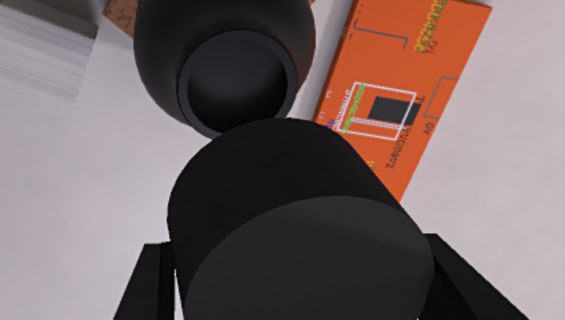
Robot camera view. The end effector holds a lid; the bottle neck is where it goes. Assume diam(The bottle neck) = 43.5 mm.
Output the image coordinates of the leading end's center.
x=267, y=210
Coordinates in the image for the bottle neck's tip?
x=237, y=89
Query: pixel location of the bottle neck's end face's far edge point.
x=251, y=139
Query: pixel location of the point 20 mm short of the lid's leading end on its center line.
x=291, y=263
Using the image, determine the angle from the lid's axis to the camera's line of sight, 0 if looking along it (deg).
38
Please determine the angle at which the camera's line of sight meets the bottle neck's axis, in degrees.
23
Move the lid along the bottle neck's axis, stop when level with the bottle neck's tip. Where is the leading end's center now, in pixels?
x=233, y=91
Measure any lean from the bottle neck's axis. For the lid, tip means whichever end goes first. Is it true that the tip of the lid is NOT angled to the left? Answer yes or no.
no
